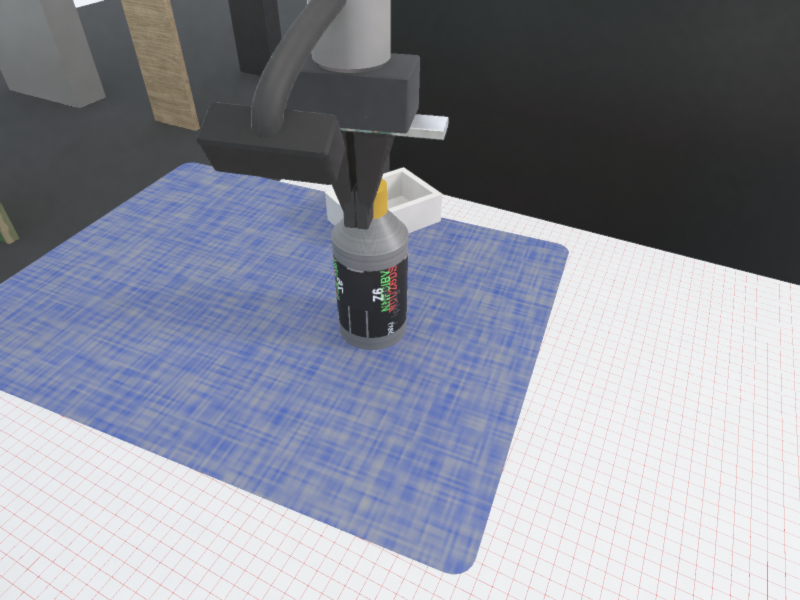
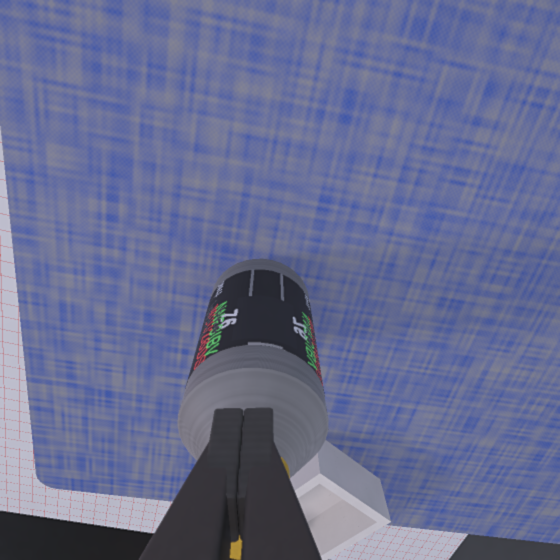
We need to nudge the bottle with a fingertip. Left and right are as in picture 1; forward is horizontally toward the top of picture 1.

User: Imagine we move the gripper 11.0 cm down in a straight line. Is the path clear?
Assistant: No.
